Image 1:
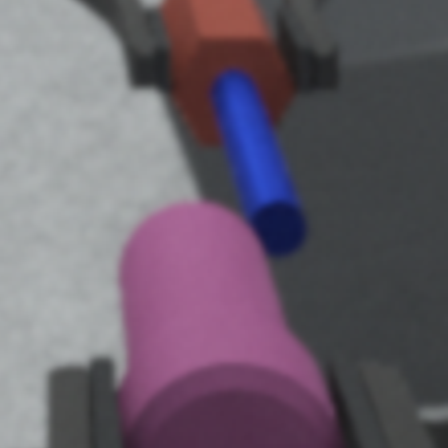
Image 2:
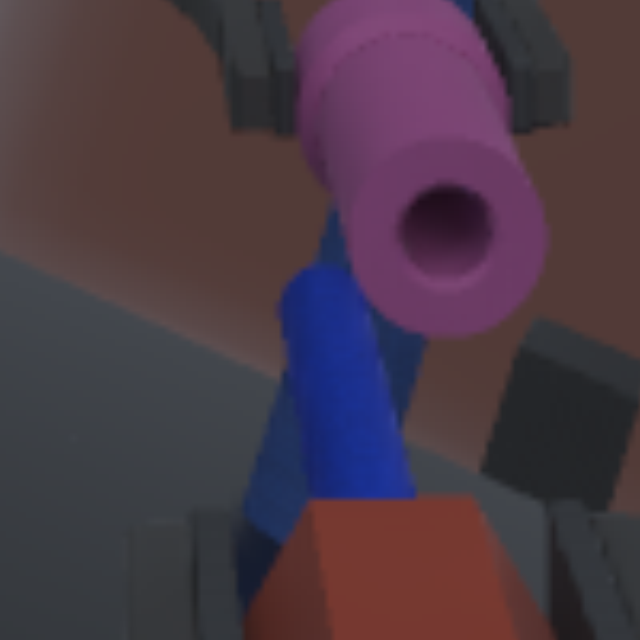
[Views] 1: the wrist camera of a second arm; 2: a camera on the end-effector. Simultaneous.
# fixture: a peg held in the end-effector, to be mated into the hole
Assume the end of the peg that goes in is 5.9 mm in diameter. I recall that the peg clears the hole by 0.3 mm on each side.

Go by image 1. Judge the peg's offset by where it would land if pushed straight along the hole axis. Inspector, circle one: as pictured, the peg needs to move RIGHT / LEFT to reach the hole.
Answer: Left
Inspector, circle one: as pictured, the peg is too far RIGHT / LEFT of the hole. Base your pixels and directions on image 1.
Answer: Right
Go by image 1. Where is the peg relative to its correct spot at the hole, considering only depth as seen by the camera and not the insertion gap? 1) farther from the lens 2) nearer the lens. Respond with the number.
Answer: 1
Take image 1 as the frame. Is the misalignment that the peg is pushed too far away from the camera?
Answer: Yes
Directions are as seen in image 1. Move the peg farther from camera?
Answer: No
